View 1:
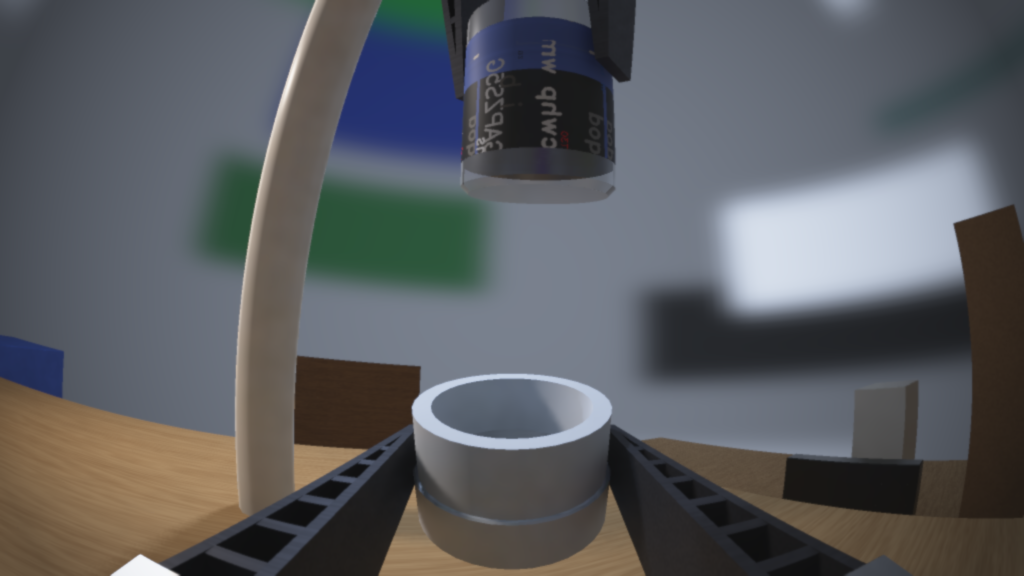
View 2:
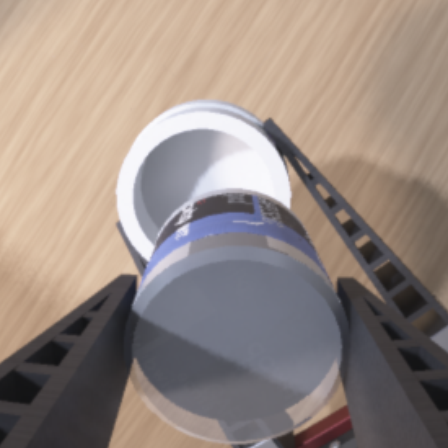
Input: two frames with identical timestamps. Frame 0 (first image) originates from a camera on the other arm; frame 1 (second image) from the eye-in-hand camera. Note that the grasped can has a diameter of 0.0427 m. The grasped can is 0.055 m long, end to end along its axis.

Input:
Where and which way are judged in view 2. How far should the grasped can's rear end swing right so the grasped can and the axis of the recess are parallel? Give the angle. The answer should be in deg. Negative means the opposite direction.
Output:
-1.0
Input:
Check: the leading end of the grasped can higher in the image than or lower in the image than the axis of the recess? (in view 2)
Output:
lower
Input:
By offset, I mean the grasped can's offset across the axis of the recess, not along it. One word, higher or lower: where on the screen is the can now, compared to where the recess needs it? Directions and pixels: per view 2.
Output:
lower
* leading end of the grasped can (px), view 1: (538, 195)
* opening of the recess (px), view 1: (512, 403)
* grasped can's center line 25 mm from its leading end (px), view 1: (538, 110)
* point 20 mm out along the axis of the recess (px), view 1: (512, 341)
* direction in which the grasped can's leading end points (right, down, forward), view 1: [-0.02, 1.00, 0.09]
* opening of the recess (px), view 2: (203, 199)
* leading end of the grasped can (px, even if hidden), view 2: (233, 264)
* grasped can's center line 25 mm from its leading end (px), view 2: (234, 299)
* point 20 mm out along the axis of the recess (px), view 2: (200, 212)
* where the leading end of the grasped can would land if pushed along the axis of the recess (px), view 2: (234, 208)
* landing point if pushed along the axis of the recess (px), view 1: (536, 414)
